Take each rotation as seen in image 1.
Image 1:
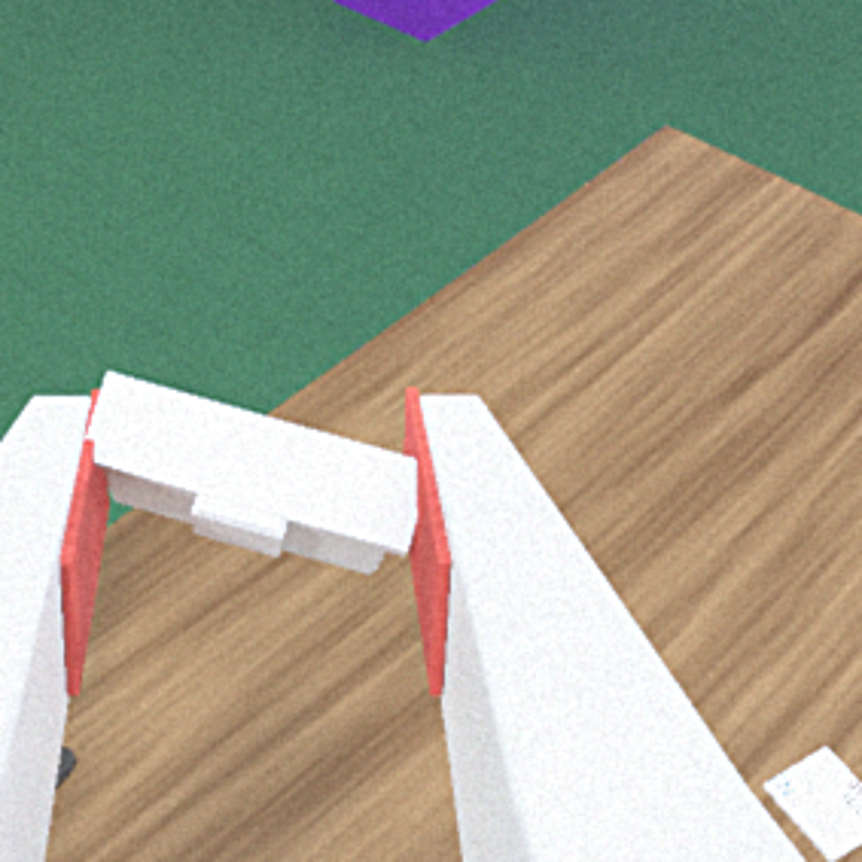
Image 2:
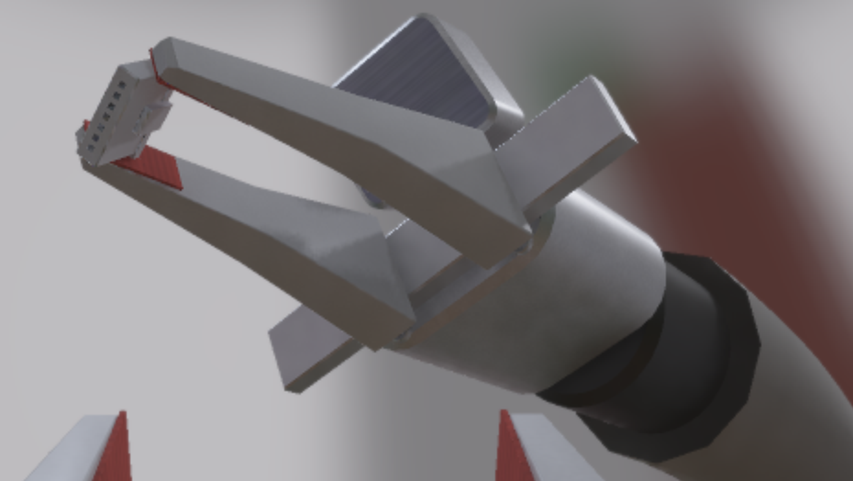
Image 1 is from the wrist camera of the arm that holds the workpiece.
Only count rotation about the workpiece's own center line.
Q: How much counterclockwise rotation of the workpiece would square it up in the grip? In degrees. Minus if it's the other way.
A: 16
